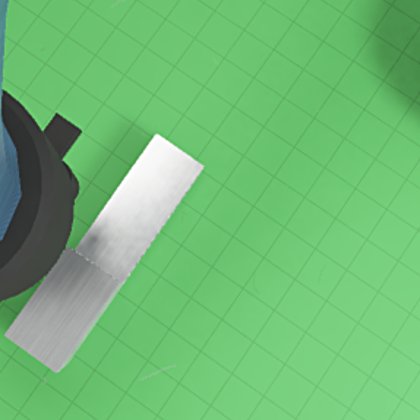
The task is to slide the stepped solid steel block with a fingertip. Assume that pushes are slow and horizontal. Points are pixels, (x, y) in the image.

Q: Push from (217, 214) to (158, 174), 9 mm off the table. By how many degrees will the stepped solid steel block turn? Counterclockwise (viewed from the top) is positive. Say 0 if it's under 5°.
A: 16

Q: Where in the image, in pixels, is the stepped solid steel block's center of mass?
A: (93, 273)
